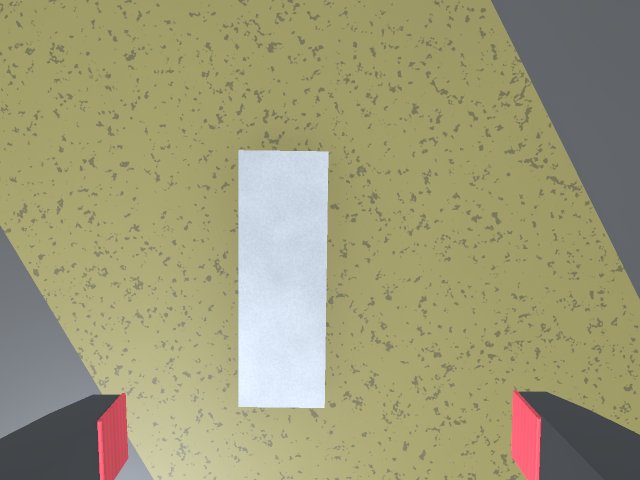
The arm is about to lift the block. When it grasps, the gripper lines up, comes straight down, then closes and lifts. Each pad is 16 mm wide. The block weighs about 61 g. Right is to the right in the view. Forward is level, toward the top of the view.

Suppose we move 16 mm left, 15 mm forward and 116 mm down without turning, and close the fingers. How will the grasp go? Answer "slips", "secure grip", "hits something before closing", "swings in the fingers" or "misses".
secure grip

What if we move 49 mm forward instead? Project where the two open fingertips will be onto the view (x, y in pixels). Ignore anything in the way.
(120, 222) and (518, 219)
